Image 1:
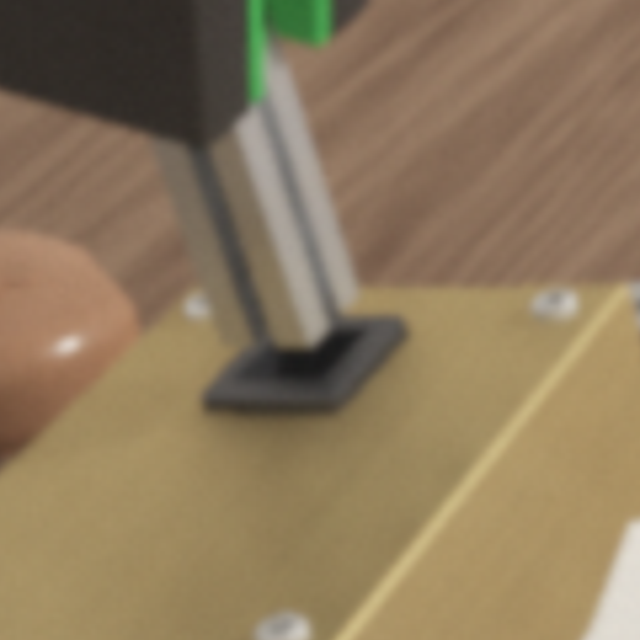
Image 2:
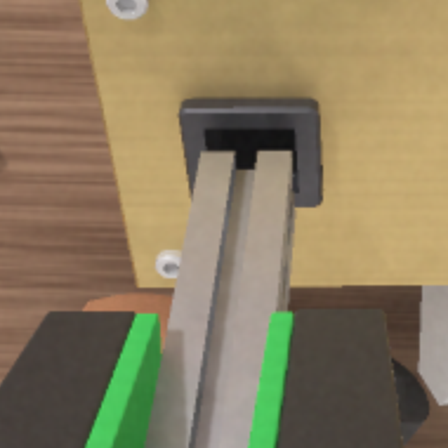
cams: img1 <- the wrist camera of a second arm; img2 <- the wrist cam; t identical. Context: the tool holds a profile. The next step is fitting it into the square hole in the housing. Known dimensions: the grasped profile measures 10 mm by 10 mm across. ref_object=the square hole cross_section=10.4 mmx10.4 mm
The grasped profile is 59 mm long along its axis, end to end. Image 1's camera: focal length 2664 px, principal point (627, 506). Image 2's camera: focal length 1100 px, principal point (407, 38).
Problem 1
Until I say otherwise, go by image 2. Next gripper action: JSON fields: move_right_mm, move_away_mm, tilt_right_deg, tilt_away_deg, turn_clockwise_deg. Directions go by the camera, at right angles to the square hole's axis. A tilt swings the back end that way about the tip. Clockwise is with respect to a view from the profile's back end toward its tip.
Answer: {"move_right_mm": 0.0, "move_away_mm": 0.0, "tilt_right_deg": 0, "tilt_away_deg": 0, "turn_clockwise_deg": 0}

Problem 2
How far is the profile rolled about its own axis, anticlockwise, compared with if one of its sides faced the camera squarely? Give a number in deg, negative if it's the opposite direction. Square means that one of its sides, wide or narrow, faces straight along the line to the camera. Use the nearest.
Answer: 10
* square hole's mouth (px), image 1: (301, 354)
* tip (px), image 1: (291, 321)
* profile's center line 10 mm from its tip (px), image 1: (260, 228)
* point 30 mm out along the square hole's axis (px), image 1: (207, 69)
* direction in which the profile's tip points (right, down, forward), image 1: [0.23, 0.83, 0.50]
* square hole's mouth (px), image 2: (252, 161)
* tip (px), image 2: (249, 184)
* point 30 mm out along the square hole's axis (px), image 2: (223, 380)
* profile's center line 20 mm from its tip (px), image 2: (230, 325)
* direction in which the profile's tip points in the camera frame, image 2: [-0.02, -0.60, 0.80]
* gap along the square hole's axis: 3.7 mm
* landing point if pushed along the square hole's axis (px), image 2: (252, 161)
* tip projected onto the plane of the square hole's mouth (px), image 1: (301, 354)

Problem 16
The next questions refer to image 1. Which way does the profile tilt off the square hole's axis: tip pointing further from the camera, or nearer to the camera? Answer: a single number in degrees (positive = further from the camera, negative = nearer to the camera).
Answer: 0
